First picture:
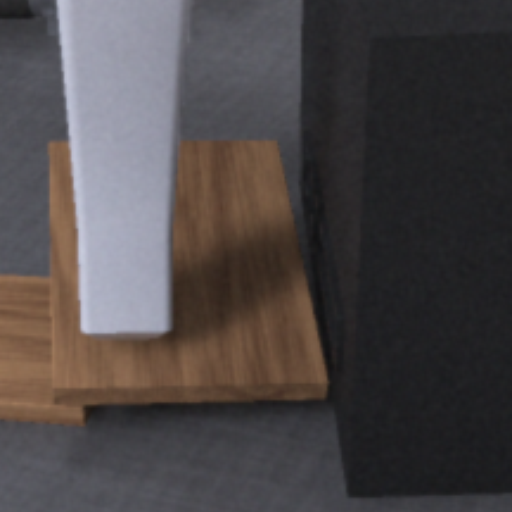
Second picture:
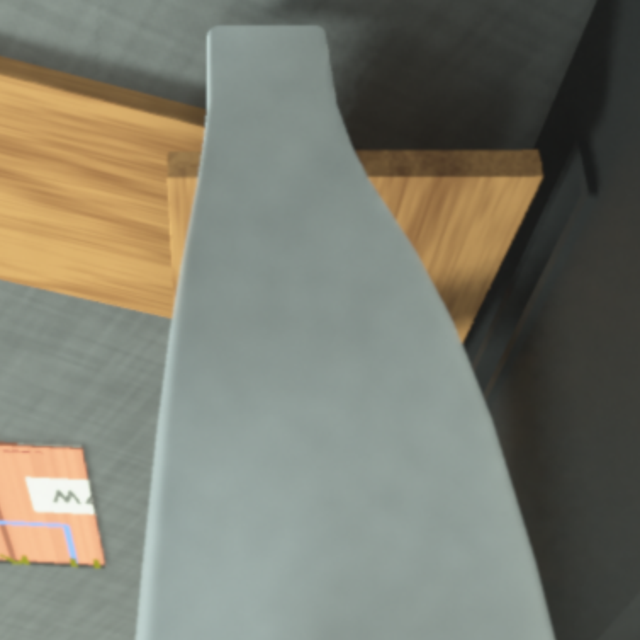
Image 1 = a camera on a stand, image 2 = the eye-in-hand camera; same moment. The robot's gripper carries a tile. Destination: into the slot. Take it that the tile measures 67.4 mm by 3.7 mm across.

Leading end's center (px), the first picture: (299,258)
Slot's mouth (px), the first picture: (317,236)
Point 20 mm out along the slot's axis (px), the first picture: (202,240)
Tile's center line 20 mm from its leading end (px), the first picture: (189,259)
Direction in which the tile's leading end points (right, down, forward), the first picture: [1.00, -0.03, 0.08]
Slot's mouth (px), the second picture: (497,343)
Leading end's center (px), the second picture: (482,288)
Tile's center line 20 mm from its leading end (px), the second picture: (344,289)
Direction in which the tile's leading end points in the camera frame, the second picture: [1.00, 0.00, 0.00]
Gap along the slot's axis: 2.7 mm
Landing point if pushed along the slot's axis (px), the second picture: (501,290)
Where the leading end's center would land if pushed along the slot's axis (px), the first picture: (315,257)
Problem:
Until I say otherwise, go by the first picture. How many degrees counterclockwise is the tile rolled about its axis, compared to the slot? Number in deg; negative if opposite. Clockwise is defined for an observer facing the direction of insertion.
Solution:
-12
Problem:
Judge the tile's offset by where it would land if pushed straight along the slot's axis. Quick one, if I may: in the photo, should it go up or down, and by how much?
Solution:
Up, 3.6 mm
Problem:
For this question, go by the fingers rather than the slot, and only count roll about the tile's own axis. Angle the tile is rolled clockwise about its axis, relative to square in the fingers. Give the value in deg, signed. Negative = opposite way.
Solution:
+21
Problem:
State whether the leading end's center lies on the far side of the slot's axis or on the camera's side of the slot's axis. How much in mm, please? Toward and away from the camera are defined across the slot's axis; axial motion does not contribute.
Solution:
6.7 mm to the far side
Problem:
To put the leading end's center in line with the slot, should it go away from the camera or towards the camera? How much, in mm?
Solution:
6.7 mm towards
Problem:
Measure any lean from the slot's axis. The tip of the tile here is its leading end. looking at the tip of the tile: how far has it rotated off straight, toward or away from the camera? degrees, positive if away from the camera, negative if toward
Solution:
+7°
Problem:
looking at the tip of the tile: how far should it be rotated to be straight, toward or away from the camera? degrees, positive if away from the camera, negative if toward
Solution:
-7°
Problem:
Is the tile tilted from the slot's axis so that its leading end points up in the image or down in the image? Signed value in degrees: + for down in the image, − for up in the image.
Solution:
+1
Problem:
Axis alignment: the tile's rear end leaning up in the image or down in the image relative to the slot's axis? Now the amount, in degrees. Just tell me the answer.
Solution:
1° up
